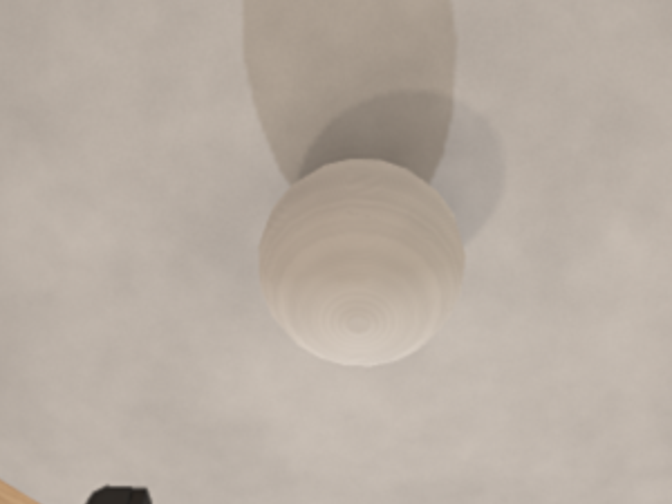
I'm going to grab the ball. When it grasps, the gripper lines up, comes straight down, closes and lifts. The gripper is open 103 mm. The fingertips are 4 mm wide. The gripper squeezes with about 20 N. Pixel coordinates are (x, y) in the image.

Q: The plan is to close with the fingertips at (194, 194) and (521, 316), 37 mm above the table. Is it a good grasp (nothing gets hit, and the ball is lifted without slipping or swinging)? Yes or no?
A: Yes
